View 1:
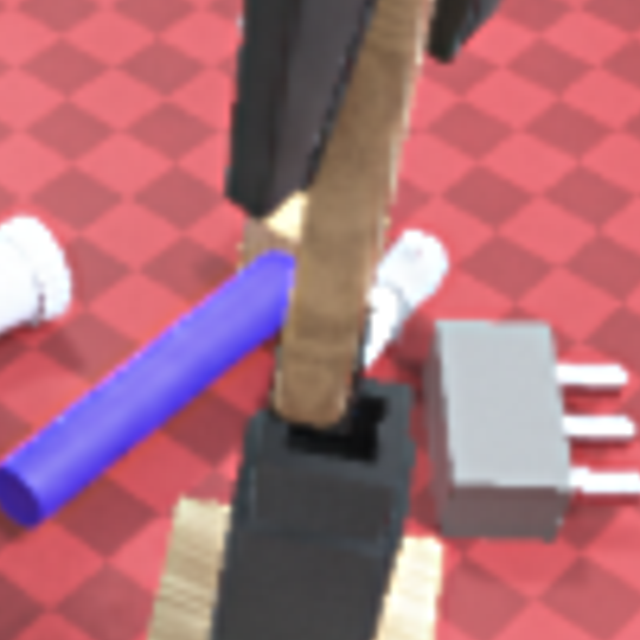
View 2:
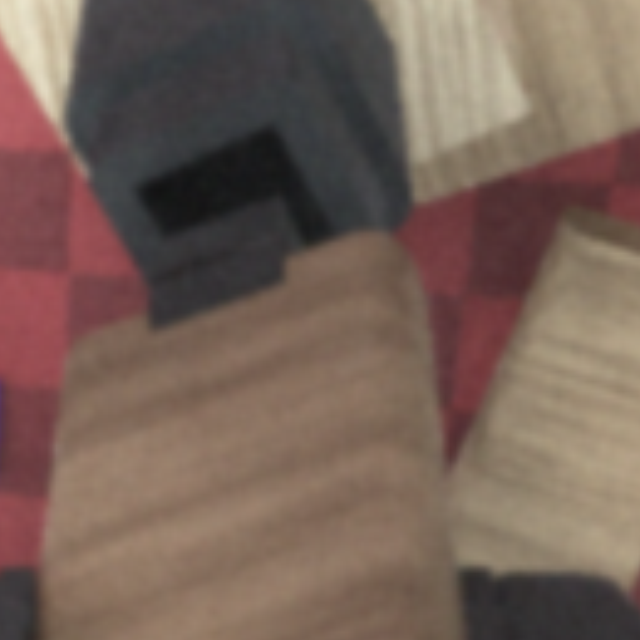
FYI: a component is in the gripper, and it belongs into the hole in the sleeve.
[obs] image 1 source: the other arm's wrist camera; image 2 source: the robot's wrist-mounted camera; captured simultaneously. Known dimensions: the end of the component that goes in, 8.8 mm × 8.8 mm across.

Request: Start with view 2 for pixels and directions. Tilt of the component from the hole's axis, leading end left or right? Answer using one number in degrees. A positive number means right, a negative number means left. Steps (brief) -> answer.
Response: Leading end at (243, 272)
30 mm back along its center line: (242, 532)
If it were straight, that would be at (241, 524)
The difference has a component of 1.3 px right
At about 18.33 px/mm, that's 1.3 / 18.33 = 0.1 mm
Its rear end leans asin(0.1 / 30) = 0° that way
Answer: 0

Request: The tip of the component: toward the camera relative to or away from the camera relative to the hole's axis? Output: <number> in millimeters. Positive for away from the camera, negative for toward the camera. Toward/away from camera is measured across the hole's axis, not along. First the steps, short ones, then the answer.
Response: View 2: leading end at (243, 272), hole at (238, 218)
View 1: leading end at (314, 399), hole at (336, 423)
Let g be the gap along the axis, d the offset away from view 2's camera, and s the offset to the right in view 2
s ≈ 0.3 mm
In view 2 it looks 3.5 mm out along the axis: 0.44 g + 0.9 d = 3.5
In view 1 it looks 2.0 mm out along the axis: 0.71 g + 0.3 d - 0.64 s = 2.0
Solving: g = 1.8 mm, d = 3.0 mm
Answer: 3.0

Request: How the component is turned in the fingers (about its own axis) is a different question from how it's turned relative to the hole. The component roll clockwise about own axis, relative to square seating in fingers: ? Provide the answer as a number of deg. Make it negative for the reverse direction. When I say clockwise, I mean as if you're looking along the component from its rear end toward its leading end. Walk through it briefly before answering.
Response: Across its leading end, its midline runs from (183, 295) to (303, 249)
Square in the fingers, that would run from (178, 272) to (308, 272)
So it's rolled about 23° counterclockwise
Answer: -23

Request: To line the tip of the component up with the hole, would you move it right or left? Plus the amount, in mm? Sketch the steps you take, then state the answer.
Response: Leading end at (243, 272), hole at (238, 218)
Gap along the axis ≈ 1.8 mm
Pushed straight in, it lands at (243, 259)
Its miss has a component of 4.7 px right
Scale that way ≈ 15.47 px/mm
Offset = 4.7 / 15.47 = 0.3 mm
Answer: Left, 0.3 mm

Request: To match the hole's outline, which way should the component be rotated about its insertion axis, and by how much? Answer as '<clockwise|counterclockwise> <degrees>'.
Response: counterclockwise 4

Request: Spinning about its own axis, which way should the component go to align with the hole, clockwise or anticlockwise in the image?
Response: It should go anticlockwise.
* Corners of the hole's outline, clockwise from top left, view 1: (296, 382), (388, 398), (378, 465), (283, 449)
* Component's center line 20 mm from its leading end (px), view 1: (340, 252)
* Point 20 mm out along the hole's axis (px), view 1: (368, 279)
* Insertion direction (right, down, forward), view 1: [-0.04, 0.56, 0.83]
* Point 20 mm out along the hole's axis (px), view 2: (237, 370)
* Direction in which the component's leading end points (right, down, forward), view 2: [0.00, -0.53, 0.85]
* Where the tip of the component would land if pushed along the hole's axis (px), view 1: (311, 411)
